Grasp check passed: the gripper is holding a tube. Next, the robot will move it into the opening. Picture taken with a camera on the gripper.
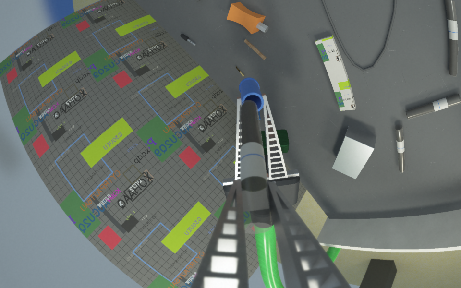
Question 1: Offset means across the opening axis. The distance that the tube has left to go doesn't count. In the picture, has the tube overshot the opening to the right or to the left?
It has overshot to the left.
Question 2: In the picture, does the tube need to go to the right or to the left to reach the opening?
It needs to go to the right.
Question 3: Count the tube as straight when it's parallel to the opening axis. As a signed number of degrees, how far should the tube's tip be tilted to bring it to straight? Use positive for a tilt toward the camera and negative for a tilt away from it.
-9°
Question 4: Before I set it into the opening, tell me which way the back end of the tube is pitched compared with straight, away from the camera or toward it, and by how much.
Away from the camera by 9°
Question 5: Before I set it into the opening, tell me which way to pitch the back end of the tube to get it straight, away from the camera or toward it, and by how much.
Toward the camera by 9°
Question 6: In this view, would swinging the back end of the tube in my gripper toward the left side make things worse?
Yes
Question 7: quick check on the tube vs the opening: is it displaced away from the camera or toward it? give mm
toward the camera, 2.5 mm
